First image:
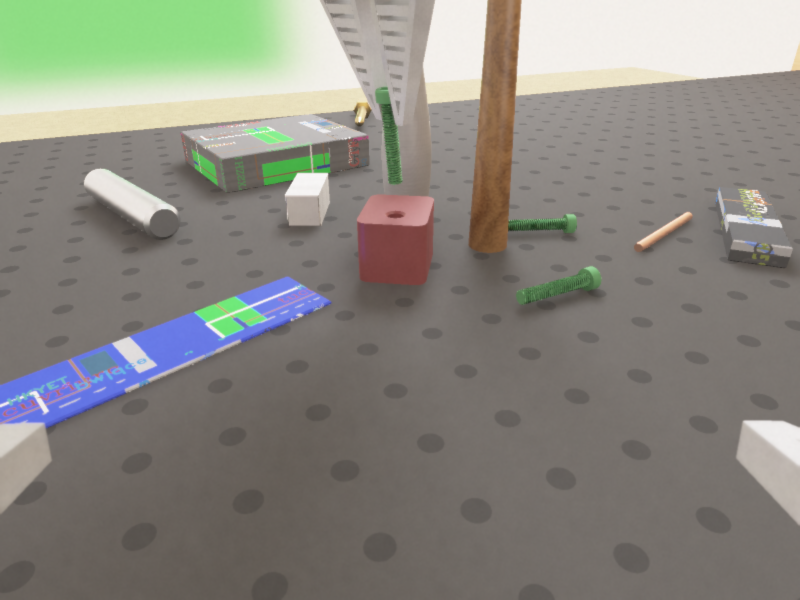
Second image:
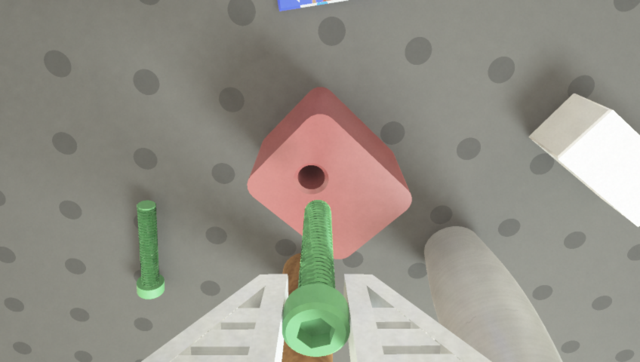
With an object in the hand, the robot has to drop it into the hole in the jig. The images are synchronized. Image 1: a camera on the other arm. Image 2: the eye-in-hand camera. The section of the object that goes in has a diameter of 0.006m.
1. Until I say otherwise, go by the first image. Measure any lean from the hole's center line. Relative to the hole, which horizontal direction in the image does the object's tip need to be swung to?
Left
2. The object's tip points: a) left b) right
b
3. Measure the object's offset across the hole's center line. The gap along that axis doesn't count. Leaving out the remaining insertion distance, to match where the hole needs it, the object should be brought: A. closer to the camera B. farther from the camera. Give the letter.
A
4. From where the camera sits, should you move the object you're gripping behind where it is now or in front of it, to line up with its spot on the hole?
In front
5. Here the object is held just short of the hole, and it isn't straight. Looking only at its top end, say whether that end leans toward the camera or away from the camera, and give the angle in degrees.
Toward the camera, 2.8°
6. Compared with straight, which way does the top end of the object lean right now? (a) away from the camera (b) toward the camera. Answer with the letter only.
b
